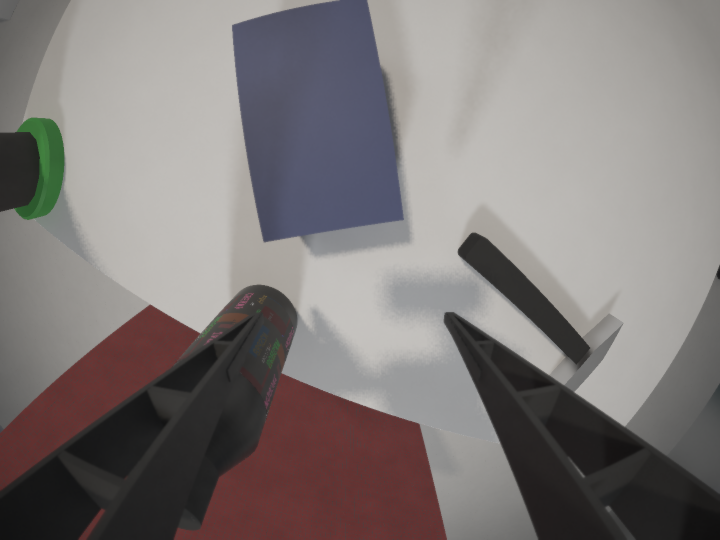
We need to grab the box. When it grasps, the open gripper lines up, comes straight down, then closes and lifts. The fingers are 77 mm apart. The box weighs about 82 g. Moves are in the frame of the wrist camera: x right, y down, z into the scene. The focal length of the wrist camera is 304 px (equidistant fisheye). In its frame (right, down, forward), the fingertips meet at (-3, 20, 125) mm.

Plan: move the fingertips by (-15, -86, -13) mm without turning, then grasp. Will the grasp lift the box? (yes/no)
yes

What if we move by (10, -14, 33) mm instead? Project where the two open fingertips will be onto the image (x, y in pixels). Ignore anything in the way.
(300, 282) and (444, 281)

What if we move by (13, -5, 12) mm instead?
(299, 302) and (464, 301)
